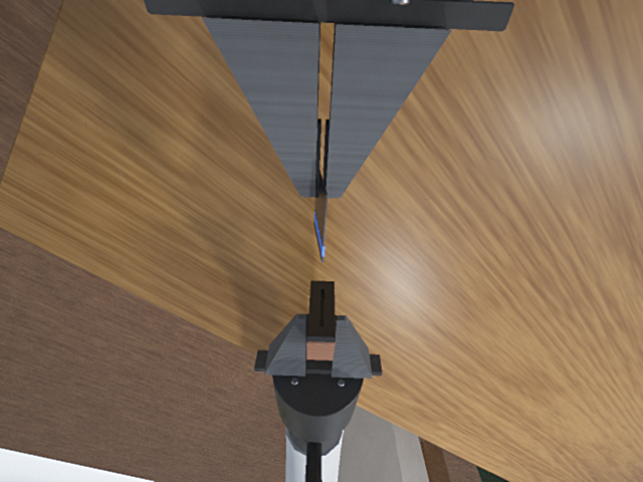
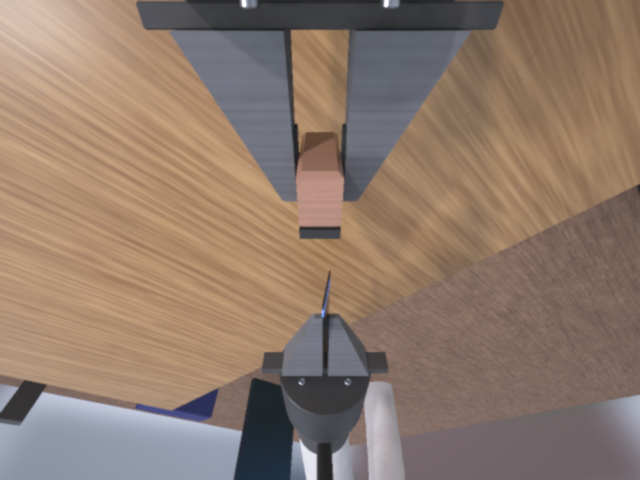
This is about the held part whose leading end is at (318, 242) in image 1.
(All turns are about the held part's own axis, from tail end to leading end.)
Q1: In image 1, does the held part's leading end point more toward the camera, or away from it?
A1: away

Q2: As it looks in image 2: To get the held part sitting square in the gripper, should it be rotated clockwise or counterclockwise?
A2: counterclockwise

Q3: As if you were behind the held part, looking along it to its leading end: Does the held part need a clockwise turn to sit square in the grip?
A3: yes
